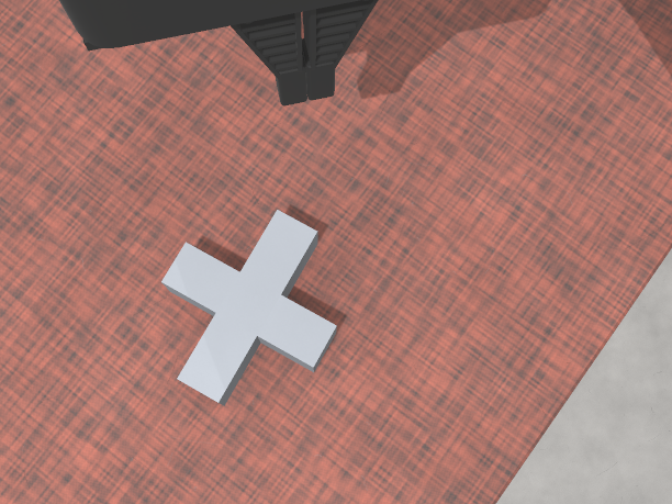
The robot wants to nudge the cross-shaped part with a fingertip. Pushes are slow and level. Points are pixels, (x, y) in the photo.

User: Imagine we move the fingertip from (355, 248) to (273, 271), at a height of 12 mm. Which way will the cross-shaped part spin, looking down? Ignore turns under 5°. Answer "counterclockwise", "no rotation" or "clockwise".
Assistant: counterclockwise
